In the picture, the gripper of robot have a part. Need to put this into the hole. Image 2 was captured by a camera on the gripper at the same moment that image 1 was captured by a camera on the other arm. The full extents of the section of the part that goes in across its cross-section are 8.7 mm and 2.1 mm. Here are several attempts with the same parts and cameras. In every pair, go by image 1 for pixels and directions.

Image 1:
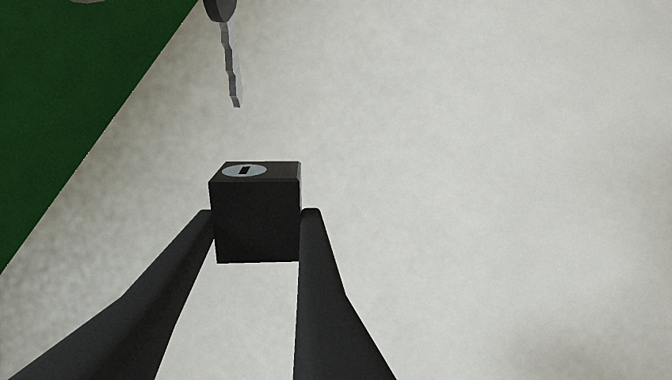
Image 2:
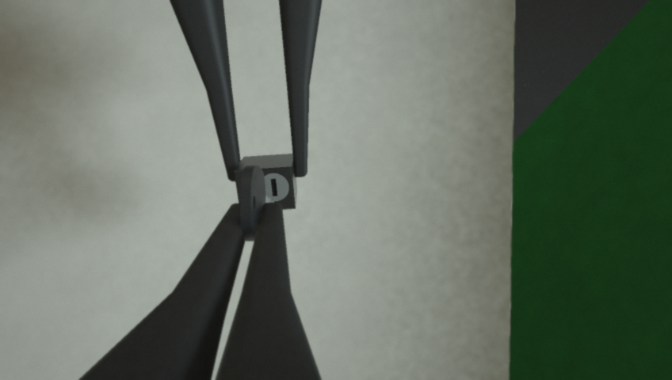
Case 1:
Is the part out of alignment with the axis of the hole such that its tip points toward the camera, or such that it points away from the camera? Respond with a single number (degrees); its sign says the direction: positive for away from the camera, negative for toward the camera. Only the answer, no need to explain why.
25
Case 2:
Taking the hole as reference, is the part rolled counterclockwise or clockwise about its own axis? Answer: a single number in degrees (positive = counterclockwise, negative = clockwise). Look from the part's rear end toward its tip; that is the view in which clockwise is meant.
-3
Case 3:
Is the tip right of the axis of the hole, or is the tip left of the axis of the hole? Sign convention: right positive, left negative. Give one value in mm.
-0.5

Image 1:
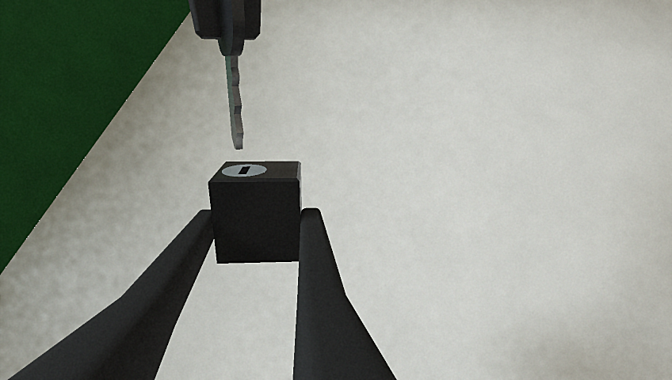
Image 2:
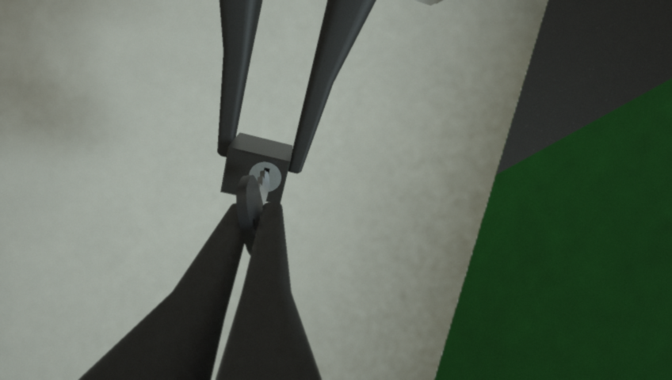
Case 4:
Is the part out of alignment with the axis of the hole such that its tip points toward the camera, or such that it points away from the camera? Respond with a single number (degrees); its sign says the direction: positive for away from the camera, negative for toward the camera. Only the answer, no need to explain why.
0
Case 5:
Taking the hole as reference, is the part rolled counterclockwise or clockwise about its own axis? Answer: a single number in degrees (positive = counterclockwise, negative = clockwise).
23
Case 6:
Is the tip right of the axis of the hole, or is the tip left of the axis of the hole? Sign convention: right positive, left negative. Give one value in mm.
-1.3

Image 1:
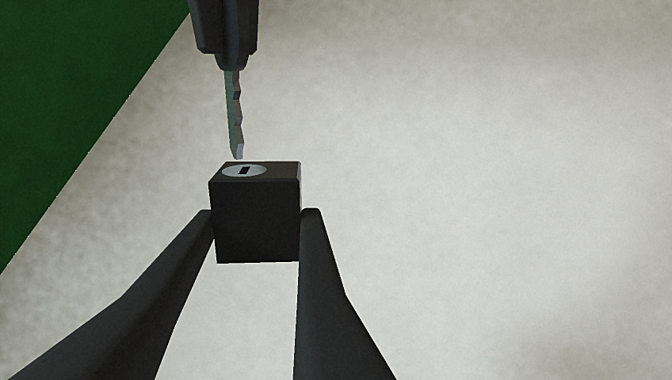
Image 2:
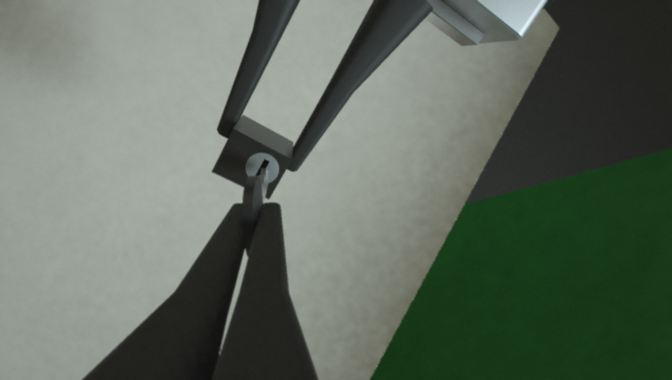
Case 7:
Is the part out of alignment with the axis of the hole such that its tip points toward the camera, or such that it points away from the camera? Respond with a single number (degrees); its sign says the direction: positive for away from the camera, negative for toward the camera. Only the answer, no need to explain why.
-1
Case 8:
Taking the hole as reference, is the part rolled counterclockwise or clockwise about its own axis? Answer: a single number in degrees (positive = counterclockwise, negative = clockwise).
30
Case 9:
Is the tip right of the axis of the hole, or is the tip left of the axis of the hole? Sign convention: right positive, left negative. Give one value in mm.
-1.8
